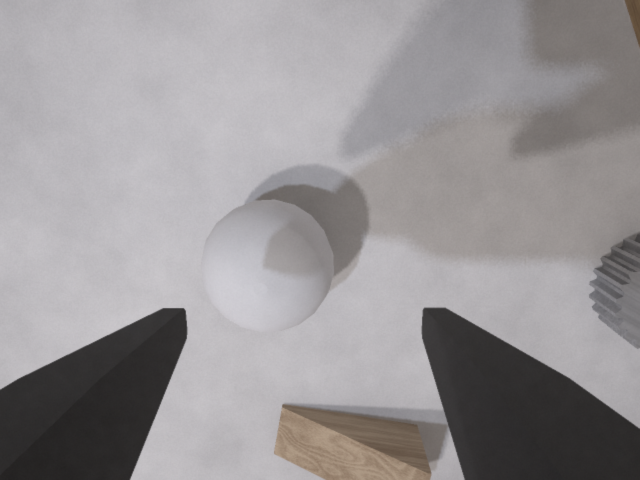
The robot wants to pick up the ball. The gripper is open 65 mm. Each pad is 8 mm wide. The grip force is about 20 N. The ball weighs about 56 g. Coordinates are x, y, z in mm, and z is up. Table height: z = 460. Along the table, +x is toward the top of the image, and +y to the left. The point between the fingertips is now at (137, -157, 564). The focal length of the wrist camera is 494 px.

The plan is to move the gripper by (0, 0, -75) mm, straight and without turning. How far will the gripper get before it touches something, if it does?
About 54 mm

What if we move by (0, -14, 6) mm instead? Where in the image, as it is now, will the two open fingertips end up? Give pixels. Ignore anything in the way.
(233, 331) and (479, 331)

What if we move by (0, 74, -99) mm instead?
(85, 231) and (223, 230)

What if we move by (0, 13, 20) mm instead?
(110, 358) and (385, 357)

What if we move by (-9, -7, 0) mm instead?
(213, 350) and (444, 350)

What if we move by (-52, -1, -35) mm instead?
(223, 409) and (397, 409)

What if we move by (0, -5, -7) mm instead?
(209, 311) and (434, 310)
